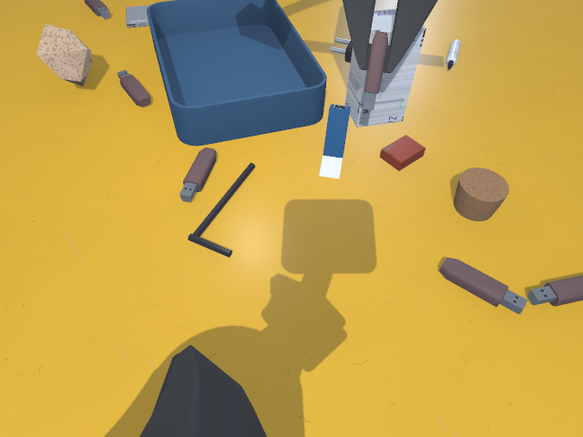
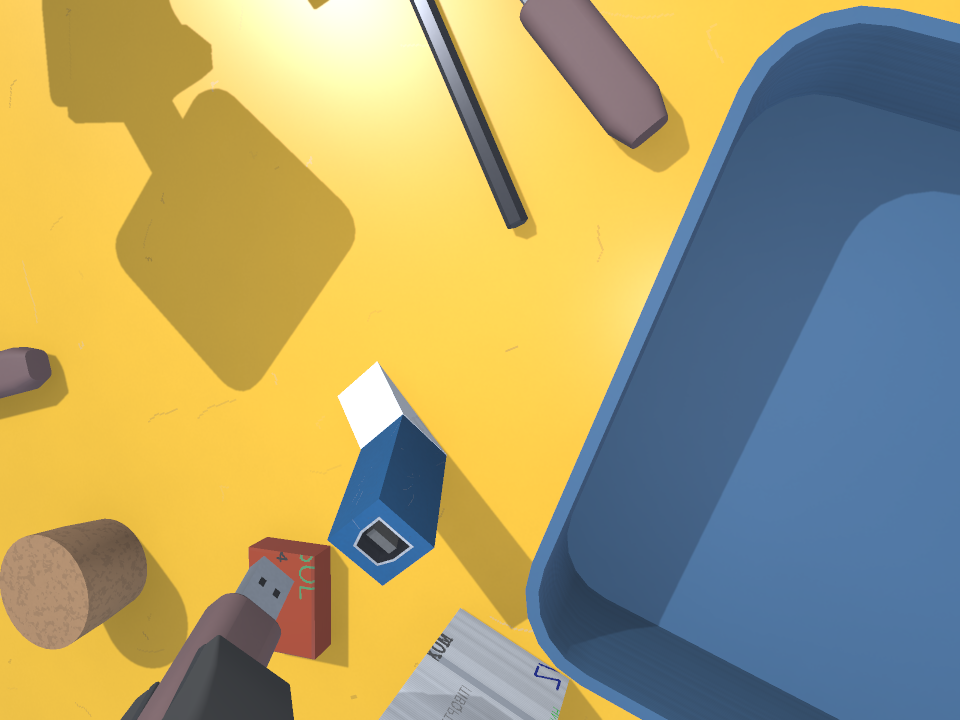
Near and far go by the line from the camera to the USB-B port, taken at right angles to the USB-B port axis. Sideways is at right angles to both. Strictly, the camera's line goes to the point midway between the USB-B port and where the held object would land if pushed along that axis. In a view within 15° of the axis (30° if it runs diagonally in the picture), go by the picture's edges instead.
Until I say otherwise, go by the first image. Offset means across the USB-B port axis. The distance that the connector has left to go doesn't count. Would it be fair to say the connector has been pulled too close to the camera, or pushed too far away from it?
pulled
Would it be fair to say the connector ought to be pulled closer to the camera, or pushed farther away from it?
pushed
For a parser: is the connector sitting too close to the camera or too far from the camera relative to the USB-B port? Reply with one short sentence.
It is too close to the camera.
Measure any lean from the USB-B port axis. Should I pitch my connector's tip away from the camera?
No.
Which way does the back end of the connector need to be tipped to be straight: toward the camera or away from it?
The back end needs to be tipped away from the camera.
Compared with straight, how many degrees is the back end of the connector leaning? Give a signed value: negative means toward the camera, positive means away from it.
-2°
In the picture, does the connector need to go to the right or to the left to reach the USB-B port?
It needs to go to the left.
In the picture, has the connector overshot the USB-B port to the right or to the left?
It has overshot to the right.
